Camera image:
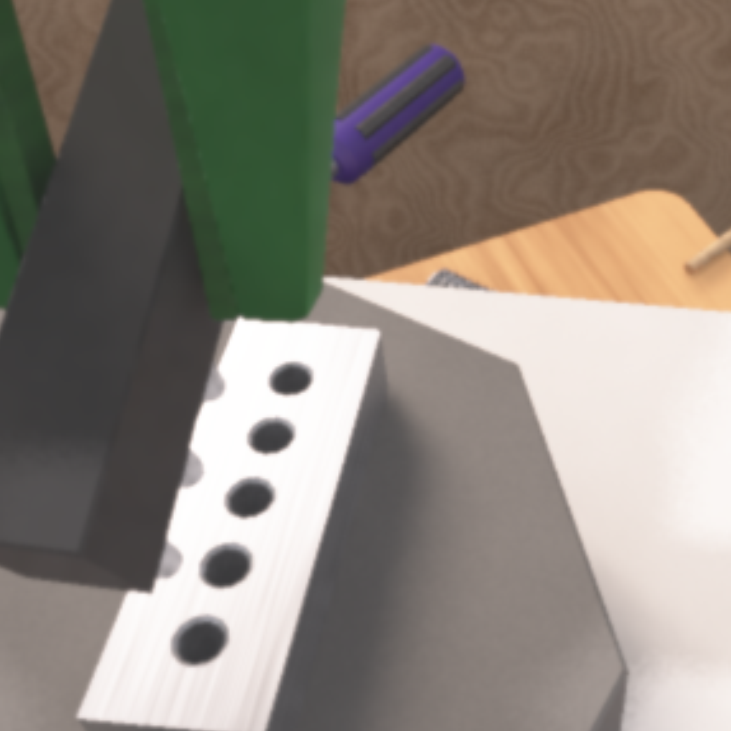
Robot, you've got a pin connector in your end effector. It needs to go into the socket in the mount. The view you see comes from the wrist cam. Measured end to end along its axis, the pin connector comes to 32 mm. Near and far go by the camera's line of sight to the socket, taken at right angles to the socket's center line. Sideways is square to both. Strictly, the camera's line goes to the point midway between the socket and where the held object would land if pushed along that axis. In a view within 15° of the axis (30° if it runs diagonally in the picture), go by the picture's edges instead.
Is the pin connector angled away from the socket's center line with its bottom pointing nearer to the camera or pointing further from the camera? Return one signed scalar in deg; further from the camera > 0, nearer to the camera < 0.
+21
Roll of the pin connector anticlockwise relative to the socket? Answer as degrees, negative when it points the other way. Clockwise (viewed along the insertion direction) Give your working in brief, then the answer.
Across its bottom, its midline runs from x=159, y=578 to x=253, y=217
Matched to the socket, that would run from x=161, y=579 to x=251, y=216
So it's rolled about 1° clockwise
=> -1
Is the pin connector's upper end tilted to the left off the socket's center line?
yes
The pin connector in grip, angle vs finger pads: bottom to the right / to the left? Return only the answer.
left
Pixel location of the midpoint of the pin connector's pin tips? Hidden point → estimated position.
x=209, y=386
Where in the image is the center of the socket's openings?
x=249, y=497
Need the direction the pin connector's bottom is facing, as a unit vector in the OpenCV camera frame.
[-0.09, 0.36, 0.93]
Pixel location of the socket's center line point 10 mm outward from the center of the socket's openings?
x=230, y=438
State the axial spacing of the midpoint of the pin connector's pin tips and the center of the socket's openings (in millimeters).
17.6
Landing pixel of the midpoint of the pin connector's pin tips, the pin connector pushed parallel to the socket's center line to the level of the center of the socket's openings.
x=245, y=496
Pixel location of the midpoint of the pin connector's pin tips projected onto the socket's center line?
x=214, y=387
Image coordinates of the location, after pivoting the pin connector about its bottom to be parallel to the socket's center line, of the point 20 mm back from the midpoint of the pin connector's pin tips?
x=156, y=224
